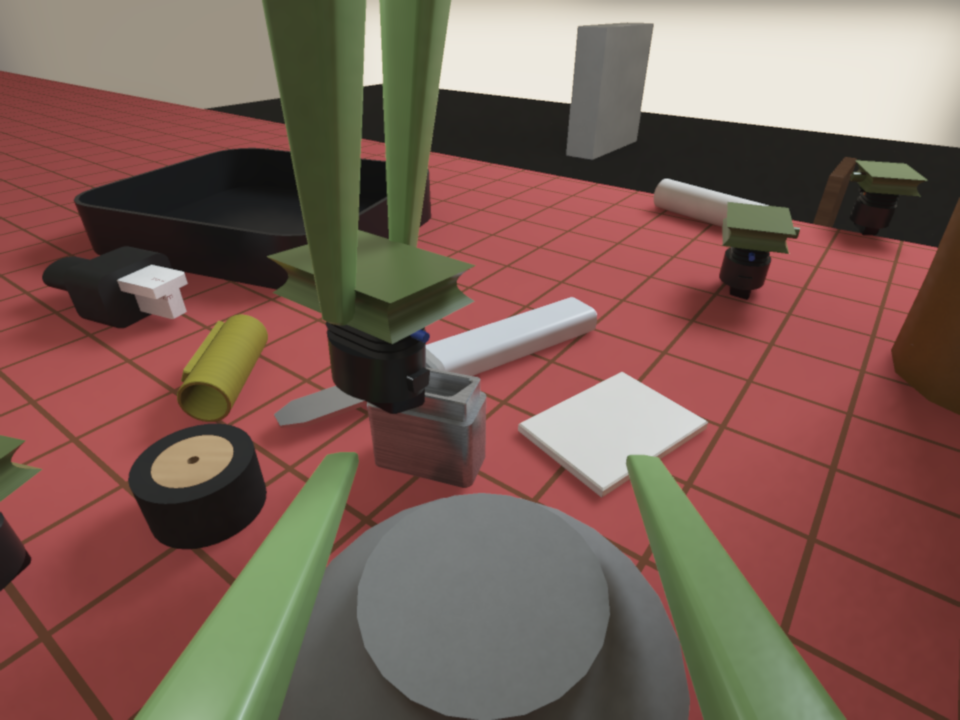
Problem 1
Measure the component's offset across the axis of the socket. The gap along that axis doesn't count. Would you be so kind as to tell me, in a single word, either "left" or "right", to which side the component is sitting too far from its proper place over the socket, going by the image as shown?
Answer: left
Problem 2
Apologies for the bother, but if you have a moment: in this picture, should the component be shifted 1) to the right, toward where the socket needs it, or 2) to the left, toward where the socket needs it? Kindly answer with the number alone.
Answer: 1
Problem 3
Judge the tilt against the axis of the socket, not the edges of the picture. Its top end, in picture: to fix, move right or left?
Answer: left
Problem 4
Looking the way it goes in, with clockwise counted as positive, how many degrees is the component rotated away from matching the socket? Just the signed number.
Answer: +18.2
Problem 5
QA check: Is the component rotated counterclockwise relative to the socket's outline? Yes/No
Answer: No
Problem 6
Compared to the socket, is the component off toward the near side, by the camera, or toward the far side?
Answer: Toward the near side, 12.2 mm.
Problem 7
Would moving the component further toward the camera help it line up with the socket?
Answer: No
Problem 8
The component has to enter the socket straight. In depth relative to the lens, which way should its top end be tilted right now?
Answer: Toward the lens
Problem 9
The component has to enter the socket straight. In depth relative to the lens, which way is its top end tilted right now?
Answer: Away from the lens
